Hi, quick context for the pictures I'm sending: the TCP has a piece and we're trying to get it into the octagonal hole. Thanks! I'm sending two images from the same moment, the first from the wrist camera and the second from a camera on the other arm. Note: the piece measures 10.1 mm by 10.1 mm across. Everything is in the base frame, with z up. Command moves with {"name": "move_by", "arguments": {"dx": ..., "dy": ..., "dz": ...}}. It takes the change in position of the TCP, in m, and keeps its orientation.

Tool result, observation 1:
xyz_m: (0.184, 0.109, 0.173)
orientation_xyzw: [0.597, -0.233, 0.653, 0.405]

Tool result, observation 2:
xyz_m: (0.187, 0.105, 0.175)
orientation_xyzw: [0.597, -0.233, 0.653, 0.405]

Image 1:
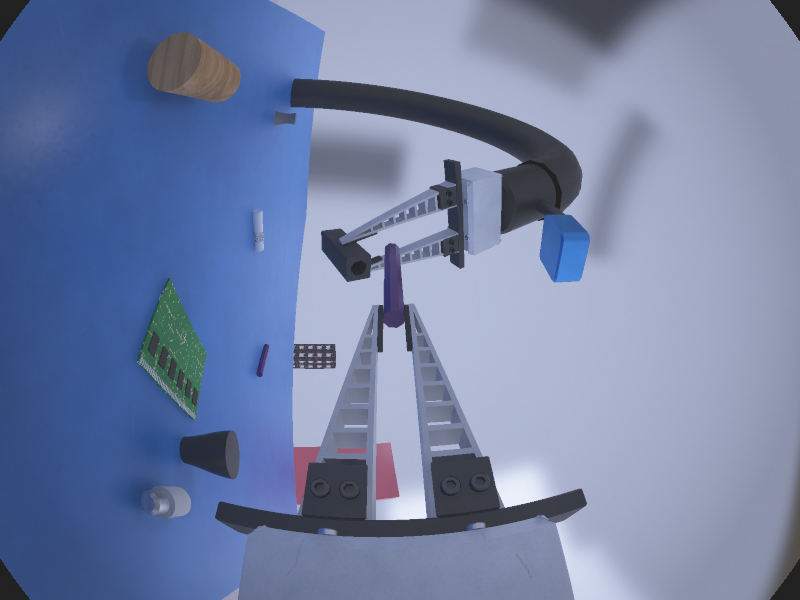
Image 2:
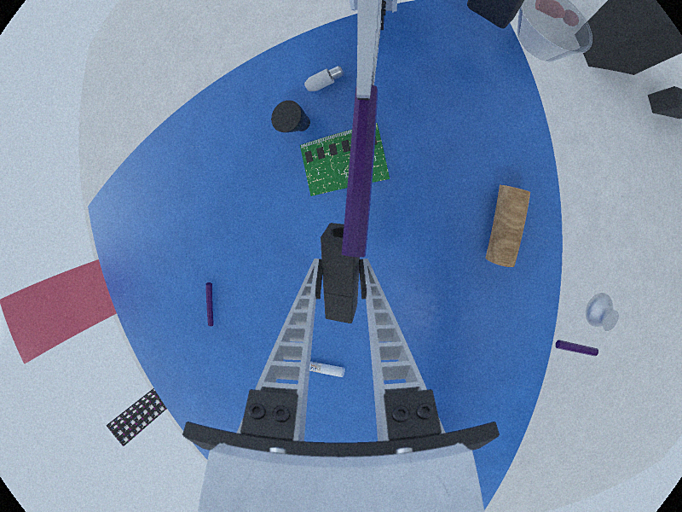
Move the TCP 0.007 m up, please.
{"name": "move_by", "arguments": {"dx": 0.000, "dy": 0.000, "dz": 0.007}}
